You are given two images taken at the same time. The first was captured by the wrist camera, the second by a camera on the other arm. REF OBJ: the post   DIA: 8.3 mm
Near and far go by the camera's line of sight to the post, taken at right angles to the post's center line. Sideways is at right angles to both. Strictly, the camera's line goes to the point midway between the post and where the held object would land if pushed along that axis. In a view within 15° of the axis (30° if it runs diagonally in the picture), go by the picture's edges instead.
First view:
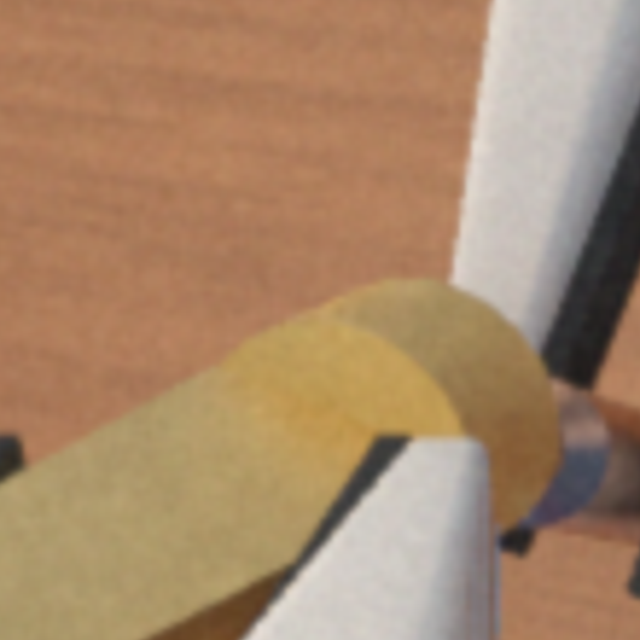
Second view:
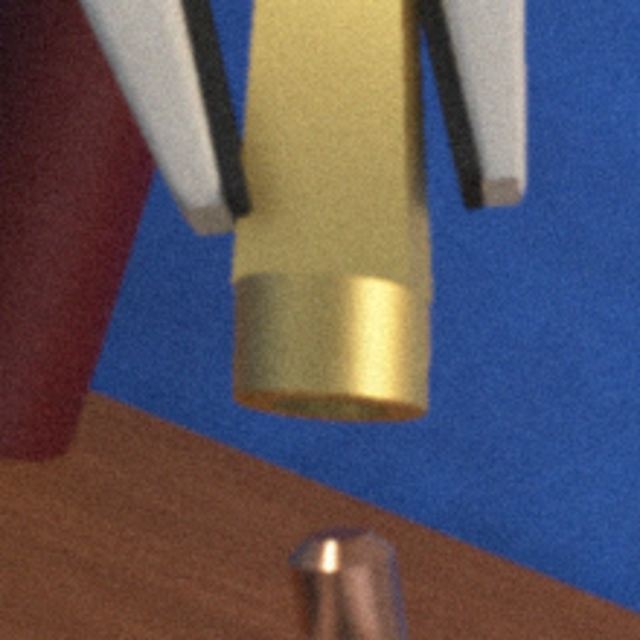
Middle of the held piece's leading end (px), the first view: x=431, y=412
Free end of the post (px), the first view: x=524, y=449
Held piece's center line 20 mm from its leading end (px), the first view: x=214, y=527
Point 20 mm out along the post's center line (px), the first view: x=385, y=415
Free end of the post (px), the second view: x=338, y=534
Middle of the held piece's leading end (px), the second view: x=332, y=409
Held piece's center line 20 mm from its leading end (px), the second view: x=336, y=167
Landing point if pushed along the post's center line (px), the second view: x=352, y=536
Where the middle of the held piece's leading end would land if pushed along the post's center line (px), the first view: x=504, y=431

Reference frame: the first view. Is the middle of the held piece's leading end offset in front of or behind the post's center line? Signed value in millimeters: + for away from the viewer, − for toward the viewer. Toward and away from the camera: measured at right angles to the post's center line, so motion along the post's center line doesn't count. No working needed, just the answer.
1.3

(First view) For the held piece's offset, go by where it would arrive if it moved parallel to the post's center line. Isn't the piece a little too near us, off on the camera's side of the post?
No

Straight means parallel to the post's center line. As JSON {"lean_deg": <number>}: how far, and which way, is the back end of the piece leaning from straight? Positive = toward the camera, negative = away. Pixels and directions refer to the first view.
{"lean_deg": -3}

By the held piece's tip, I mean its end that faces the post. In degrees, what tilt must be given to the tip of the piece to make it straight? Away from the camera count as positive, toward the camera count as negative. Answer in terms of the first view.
+3°

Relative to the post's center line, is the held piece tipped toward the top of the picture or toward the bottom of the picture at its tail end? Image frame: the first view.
Down

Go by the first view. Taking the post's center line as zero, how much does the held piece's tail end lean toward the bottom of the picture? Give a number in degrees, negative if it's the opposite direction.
22

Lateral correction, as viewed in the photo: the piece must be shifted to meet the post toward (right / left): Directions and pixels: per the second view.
Left

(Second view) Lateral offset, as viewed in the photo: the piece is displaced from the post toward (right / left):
Right
